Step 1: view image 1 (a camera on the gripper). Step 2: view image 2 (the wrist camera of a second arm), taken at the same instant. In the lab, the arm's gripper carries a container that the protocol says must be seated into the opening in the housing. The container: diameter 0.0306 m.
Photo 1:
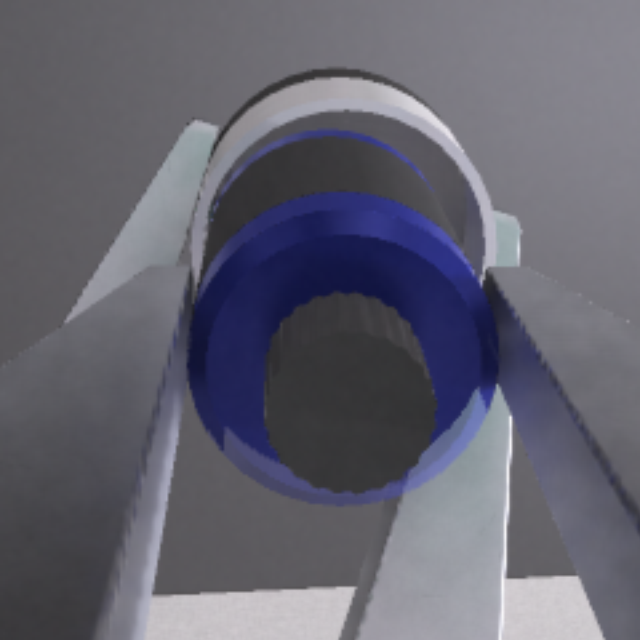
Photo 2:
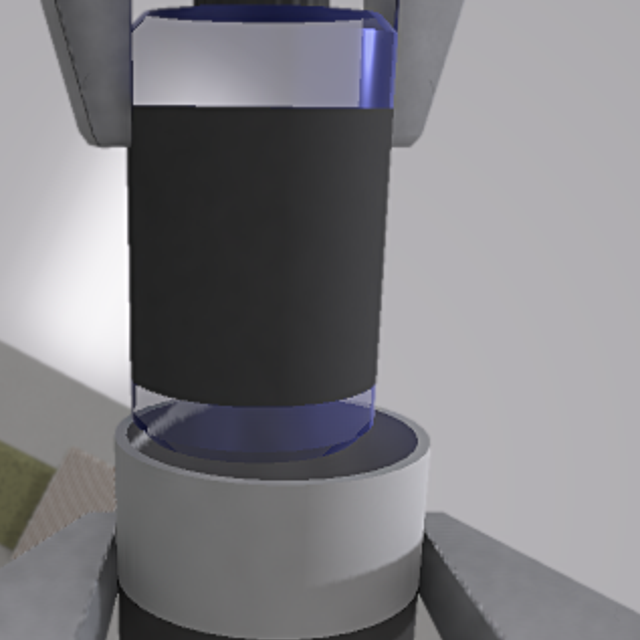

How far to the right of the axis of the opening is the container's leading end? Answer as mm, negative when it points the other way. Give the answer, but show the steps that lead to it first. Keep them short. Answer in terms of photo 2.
Leading end at (251, 429), opening at (271, 432)
Gap along the axis ≈ 0.2 mm
Pushed straight in, it lands at (251, 431)
Its miss has a component of 19.6 px to the left
Scale that way ≈ 7.87 px/mm
Offset = 19.6 / 7.87 = 2.5 mm
So: -2.5
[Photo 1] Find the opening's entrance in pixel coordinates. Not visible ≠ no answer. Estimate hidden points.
(344, 249)
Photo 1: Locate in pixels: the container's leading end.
(326, 242)
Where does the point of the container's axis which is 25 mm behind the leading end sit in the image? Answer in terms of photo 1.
(334, 298)
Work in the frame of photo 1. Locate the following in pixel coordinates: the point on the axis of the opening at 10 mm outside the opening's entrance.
(347, 270)
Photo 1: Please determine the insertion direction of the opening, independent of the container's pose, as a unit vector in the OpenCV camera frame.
[0.00, -0.23, 0.97]
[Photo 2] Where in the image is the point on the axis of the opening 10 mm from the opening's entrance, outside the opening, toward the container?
(273, 354)
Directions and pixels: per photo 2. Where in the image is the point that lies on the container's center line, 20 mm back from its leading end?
(255, 271)
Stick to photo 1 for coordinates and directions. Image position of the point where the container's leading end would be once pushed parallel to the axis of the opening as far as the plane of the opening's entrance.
(326, 242)
